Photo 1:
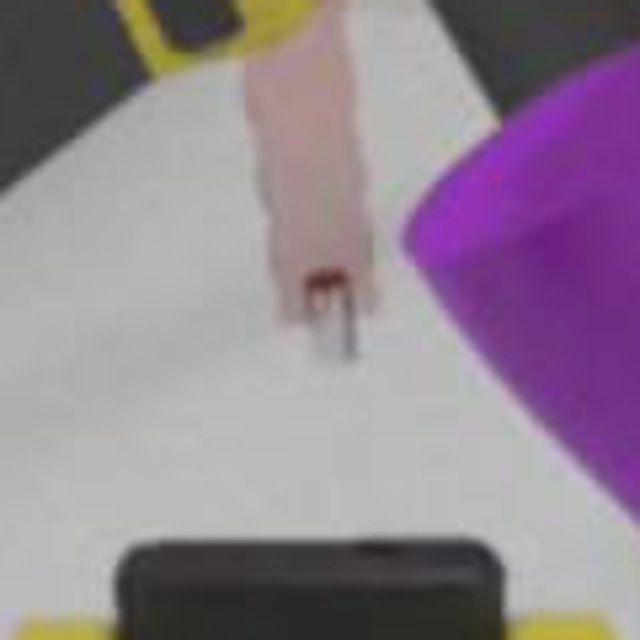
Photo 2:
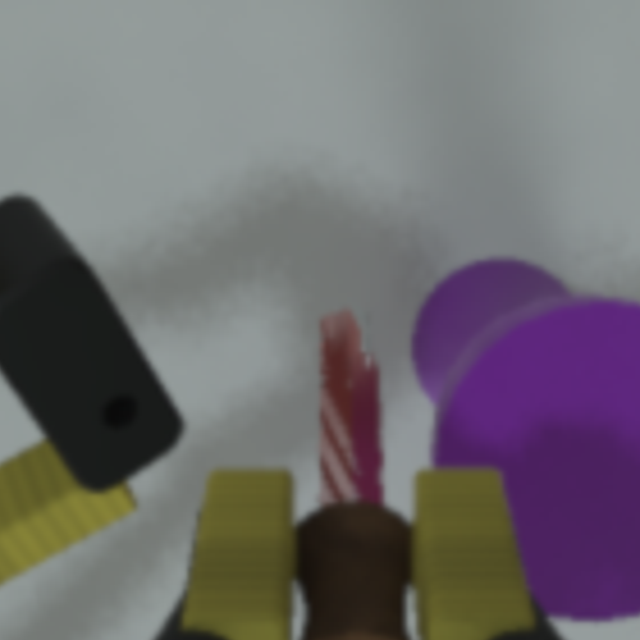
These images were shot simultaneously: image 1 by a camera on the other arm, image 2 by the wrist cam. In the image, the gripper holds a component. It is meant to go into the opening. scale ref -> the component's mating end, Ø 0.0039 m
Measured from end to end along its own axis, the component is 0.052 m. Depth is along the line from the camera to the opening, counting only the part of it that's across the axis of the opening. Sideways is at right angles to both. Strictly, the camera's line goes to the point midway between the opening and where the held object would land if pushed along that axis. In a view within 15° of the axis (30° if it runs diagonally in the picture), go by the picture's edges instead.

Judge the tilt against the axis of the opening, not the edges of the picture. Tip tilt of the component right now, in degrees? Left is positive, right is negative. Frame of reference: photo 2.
-25°
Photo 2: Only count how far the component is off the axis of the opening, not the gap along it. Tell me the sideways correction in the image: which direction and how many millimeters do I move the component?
Left, 24.7 mm
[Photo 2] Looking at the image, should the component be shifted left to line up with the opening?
Yes
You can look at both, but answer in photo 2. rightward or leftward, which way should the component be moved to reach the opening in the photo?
leftward
